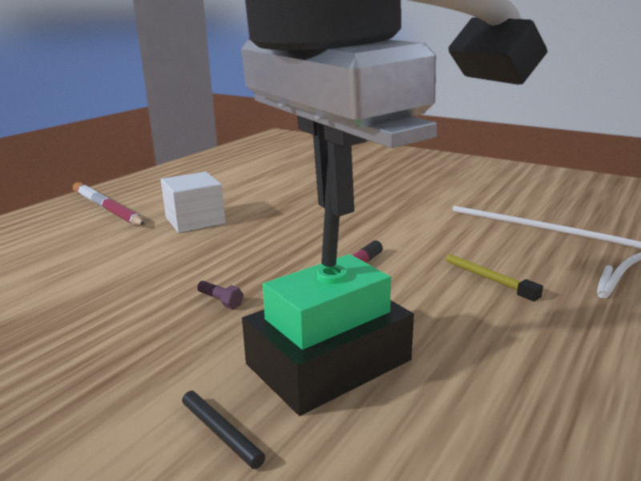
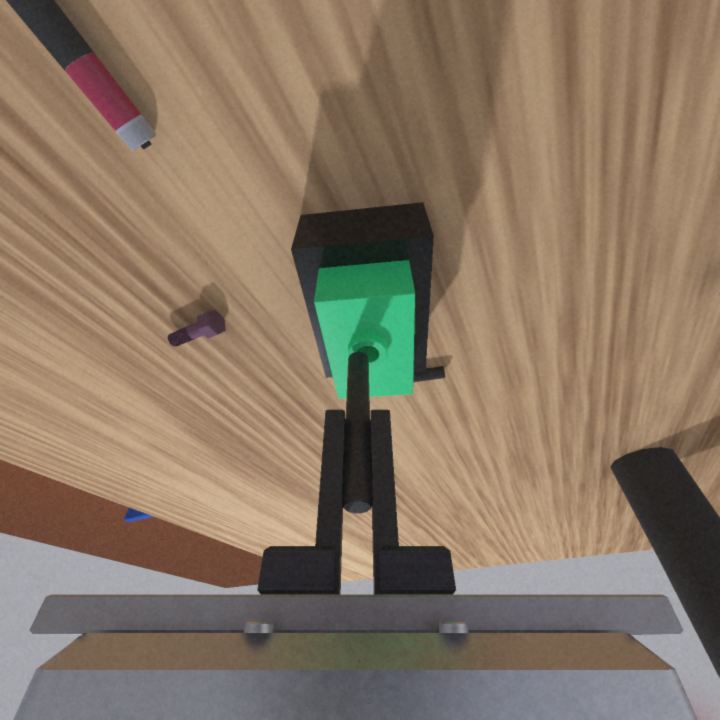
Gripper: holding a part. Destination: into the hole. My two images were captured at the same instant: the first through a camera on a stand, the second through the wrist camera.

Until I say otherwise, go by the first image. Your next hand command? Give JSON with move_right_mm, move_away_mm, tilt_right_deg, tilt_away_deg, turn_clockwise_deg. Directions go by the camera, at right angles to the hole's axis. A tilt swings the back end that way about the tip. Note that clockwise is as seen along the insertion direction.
{"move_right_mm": 1.7, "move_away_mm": -3.1, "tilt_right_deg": -4, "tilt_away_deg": -3, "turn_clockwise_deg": 0}
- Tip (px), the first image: (328, 264)
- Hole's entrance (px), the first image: (332, 270)
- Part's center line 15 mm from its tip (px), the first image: (330, 236)
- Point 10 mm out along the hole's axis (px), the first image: (331, 252)
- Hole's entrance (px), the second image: (367, 354)
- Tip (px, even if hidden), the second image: (358, 358)
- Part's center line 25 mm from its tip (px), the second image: (357, 410)
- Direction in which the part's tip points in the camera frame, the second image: [0.00, -0.66, 0.75]
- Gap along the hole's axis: 2 mm
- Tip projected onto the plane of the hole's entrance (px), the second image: (358, 354)
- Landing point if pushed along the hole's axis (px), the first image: (328, 268)

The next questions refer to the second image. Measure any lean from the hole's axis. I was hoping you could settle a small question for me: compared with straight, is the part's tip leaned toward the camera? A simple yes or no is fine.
No

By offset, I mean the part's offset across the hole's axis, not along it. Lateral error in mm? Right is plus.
-4 mm

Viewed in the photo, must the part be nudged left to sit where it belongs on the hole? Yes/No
No
